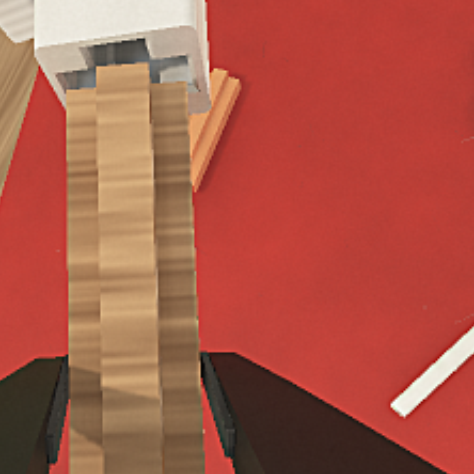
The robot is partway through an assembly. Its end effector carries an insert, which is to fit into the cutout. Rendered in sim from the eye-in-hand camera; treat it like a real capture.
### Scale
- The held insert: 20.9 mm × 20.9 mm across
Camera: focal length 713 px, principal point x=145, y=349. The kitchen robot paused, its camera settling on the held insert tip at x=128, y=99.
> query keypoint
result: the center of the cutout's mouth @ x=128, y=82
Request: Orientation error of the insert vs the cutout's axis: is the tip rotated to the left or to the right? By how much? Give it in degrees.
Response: 0°
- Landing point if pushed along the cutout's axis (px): x=128, y=81

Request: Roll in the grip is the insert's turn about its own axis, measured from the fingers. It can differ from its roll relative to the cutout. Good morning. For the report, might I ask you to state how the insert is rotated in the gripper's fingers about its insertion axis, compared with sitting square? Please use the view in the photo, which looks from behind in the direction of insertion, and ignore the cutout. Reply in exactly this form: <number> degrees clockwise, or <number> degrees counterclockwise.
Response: 6 degrees counterclockwise

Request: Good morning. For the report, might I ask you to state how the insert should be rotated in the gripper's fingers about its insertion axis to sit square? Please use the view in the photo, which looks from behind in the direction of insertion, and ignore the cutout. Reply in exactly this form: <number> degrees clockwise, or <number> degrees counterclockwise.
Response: 6 degrees clockwise
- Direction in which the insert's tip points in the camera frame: [-0.03, -0.98, 0.20]
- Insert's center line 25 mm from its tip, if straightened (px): x=132, y=232

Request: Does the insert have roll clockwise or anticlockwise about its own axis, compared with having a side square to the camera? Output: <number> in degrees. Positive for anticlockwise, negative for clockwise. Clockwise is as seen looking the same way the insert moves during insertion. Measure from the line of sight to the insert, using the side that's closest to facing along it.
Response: 5
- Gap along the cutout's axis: 3.5 mm
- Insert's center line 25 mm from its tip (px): x=132, y=232
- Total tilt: 0°
